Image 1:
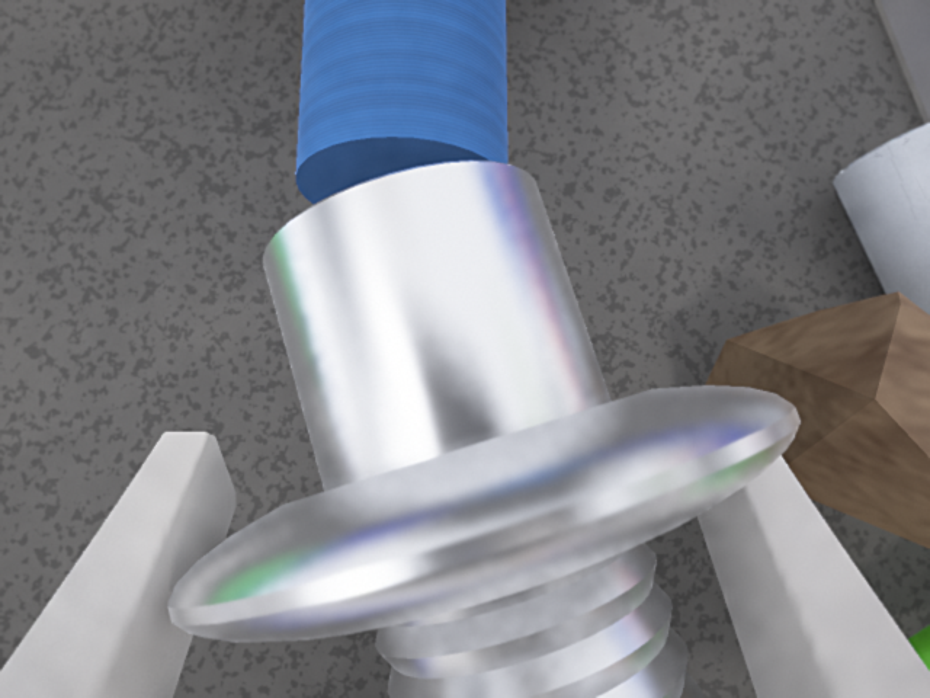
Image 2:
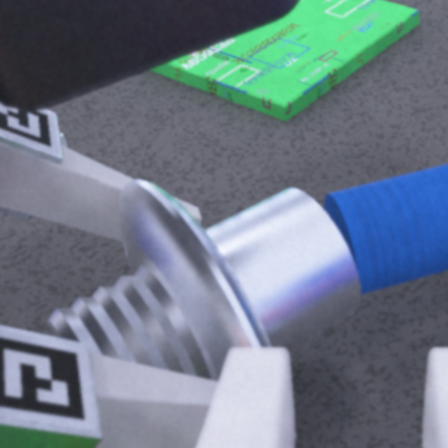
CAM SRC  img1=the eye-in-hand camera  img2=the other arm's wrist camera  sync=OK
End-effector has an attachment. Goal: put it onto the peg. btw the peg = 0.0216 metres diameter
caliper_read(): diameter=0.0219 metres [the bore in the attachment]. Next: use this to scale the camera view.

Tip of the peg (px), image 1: [403, 190]
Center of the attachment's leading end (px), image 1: [403, 231]
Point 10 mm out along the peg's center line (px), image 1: [401, 283]
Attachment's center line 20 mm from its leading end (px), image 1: [461, 420]
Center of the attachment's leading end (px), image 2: [319, 251]
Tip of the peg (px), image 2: [340, 245]
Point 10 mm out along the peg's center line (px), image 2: [293, 257]
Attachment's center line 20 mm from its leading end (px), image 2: [234, 298]
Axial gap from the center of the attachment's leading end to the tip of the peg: 4.5 mm
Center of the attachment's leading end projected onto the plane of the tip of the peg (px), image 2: [340, 245]
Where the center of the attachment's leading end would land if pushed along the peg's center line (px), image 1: [404, 190]

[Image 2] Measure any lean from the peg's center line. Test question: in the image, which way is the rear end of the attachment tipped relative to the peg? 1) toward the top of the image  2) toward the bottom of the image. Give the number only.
2

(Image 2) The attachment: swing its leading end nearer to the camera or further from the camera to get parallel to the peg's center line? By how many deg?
Nearer, 12°

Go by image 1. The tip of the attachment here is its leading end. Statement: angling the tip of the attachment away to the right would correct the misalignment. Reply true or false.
true

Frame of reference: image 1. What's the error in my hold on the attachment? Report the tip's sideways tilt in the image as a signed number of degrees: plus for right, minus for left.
-17°
